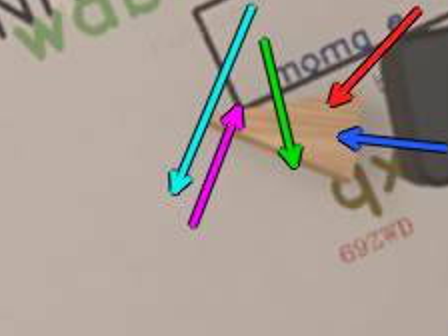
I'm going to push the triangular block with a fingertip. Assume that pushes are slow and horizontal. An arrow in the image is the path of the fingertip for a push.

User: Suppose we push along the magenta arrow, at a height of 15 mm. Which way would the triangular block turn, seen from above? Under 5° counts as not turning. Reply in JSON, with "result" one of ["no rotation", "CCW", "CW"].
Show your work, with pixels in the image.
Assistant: The push goes from (192, 224) to (238, 108).
In the image, it goes mostly up.
The center of mass is at (304, 132).
The push's line passes left of the center of mass.
Pushing up, left of the center of mass, turns it clockwise.
Answer: {"result": "CW"}
